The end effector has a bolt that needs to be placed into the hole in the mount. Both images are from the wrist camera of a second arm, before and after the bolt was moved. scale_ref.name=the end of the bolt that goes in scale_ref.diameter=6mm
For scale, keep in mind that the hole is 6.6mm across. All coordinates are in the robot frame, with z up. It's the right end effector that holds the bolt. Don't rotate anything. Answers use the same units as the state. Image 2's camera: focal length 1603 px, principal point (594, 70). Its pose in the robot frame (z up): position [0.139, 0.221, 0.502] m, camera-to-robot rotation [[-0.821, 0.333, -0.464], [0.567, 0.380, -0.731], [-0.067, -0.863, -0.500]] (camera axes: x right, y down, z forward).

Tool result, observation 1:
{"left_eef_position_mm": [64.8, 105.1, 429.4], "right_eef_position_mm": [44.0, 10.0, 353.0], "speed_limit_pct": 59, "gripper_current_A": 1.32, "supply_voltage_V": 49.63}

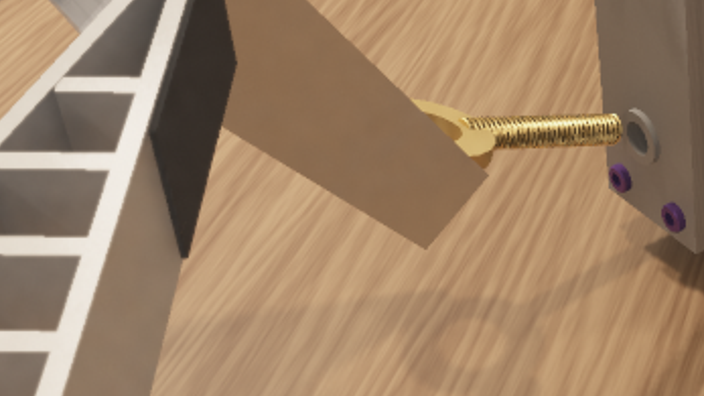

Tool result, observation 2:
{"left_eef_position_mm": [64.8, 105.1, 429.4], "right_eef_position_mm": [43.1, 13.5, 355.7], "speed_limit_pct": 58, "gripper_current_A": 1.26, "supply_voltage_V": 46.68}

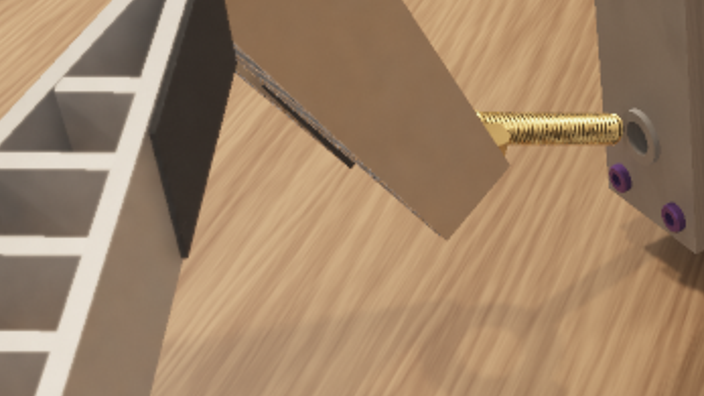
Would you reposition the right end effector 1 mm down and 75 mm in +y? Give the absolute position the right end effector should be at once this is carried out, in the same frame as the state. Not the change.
[43.1, 88.5, 354.7]

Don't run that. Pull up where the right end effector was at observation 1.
[44.0, 10.0, 353.0]

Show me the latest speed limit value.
58%
